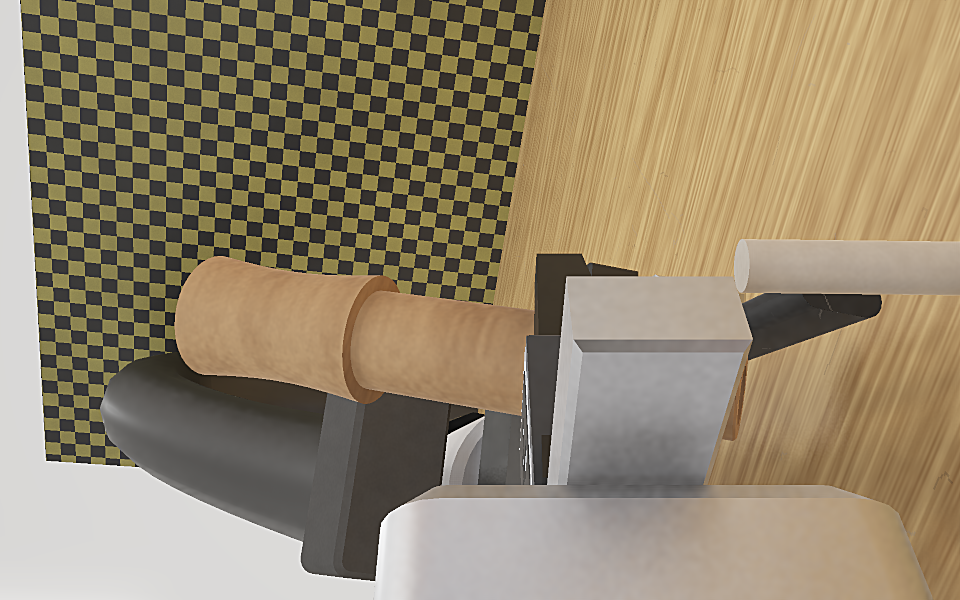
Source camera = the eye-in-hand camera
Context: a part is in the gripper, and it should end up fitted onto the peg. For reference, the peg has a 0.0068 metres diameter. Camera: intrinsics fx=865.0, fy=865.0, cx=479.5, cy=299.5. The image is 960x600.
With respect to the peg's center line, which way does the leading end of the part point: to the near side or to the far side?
Near side
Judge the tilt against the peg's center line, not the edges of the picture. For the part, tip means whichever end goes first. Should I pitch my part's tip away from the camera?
Yes.
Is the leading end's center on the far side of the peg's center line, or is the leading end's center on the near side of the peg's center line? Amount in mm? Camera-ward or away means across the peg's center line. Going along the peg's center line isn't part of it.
Near side, 7 mm
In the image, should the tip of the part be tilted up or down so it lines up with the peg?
up
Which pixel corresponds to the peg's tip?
(741, 265)
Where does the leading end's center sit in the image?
(741, 395)
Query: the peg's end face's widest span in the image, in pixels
53 px
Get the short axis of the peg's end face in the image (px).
15 px
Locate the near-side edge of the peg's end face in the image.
(749, 264)
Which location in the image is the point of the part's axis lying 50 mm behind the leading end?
(370, 338)
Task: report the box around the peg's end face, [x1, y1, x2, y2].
[733, 239, 749, 292]
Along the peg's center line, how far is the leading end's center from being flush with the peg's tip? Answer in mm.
2 mm
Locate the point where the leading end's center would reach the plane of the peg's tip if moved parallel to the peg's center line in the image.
(758, 395)
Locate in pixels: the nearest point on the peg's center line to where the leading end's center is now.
(725, 265)
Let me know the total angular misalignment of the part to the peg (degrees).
21 deg
